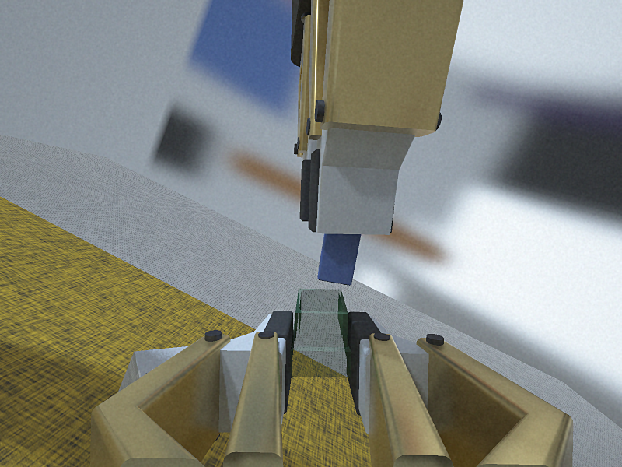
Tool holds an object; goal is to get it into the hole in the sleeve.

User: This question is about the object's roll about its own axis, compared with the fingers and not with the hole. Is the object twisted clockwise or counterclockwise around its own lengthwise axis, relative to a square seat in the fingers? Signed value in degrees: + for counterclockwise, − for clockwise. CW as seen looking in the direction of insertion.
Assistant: -12
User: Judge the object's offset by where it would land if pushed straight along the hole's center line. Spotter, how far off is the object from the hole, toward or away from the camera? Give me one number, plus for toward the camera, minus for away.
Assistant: +1.9 mm
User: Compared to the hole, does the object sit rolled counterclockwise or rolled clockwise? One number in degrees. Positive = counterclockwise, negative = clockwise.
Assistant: -3
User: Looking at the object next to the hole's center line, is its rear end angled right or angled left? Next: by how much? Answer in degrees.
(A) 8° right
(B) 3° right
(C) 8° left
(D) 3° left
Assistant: A
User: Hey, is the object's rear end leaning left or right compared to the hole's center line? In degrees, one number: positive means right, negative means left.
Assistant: 8
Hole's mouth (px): [320, 299]
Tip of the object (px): [333, 275]
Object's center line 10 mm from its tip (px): [338, 250]
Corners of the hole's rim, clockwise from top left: [301, 289], [338, 290], [344, 311], [299, 311]
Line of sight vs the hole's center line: 67°
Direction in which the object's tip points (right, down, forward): [-0.16, 0.97, 0.16]
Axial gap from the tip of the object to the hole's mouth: 10.5 mm
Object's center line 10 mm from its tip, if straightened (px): [334, 249]
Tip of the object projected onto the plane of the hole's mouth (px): [332, 302]
